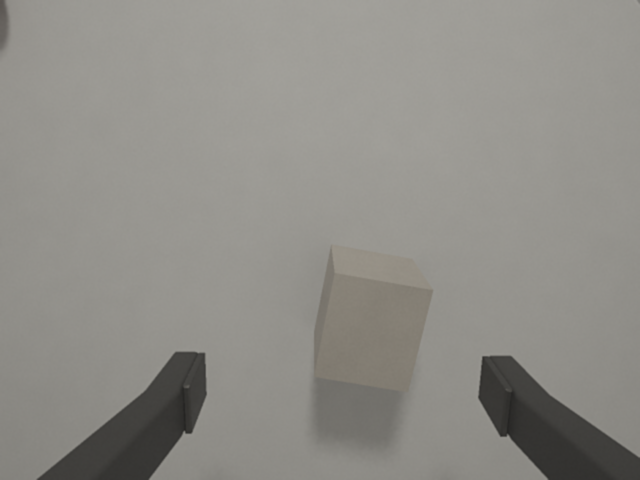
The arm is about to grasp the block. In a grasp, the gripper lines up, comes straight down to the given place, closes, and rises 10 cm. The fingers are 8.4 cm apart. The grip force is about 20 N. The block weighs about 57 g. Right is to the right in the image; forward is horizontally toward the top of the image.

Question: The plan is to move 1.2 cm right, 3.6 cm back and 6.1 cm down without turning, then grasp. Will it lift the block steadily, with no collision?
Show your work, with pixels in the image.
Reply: Open fingertips: (266, 381) and (458, 384)
Their height above the table: 1.4 cm
Way in: clear.
Between the pads: nothing. They close 0.5 cm to the side of it.
Answer: No.

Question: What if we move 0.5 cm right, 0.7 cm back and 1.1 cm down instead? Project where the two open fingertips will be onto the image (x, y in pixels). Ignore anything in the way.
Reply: (230, 377) and (484, 380)

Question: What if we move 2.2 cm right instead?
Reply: (277, 373) and (549, 376)

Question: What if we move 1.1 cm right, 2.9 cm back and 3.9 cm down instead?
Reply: (257, 394) and (471, 396)

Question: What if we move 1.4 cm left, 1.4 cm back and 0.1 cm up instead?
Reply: (162, 416) and (431, 418)
